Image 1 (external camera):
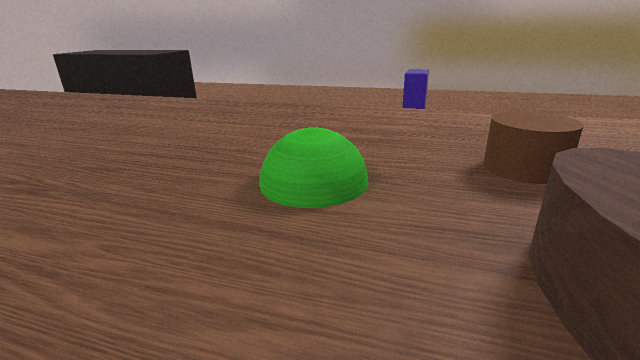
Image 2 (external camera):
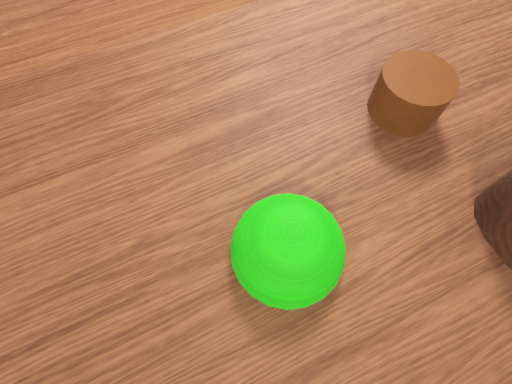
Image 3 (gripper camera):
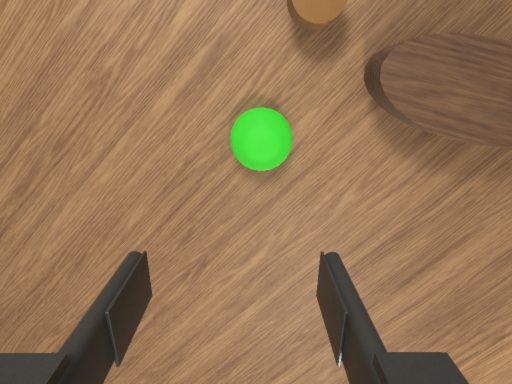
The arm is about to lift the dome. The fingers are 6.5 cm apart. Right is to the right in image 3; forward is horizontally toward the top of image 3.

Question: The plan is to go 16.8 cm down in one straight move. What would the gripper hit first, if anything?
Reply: Nothing
